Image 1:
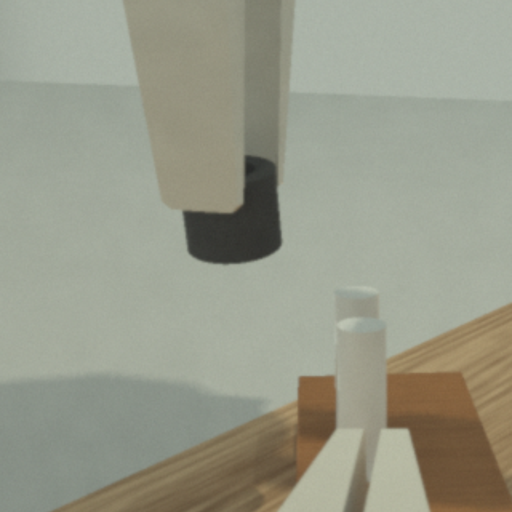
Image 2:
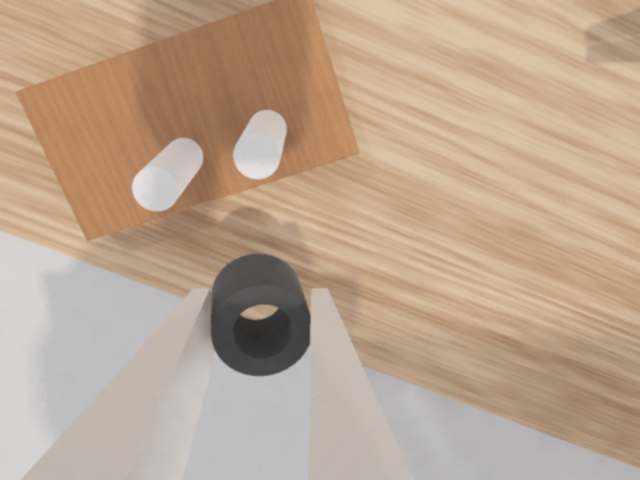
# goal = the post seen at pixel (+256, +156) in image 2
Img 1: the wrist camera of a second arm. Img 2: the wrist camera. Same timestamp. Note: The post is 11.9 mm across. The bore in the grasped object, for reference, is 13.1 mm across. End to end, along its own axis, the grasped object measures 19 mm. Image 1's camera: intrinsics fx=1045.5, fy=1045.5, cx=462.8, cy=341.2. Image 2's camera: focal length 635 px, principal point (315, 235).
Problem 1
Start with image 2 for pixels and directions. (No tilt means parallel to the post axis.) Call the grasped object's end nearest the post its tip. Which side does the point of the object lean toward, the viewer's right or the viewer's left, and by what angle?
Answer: The viewer's left, 8.5°
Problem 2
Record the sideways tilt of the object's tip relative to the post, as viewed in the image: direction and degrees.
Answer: Left, 8.5°
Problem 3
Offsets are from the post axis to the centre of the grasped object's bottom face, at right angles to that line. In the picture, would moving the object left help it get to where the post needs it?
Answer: Yes
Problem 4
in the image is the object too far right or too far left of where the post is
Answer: too far right
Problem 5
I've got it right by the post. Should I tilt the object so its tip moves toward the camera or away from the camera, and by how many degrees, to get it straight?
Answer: Tip toward the camera, 2.7°
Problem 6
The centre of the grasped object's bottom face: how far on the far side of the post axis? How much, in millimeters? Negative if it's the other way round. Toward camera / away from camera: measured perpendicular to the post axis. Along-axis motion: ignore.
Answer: +29.4
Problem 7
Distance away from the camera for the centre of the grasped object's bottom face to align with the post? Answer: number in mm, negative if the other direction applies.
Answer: -29.4
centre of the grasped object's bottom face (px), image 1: (235, 246)
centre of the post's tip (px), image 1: (361, 324)
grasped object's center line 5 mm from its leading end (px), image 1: (233, 226)
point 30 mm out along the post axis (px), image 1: (360, 201)
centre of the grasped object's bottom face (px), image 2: (256, 295)
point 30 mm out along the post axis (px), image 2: (244, 187)
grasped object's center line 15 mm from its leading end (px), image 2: (261, 323)
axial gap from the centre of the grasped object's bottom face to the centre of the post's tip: 17.4 mm
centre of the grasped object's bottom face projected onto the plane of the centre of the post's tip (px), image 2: (262, 268)
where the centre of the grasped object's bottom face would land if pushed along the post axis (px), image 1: (238, 315)
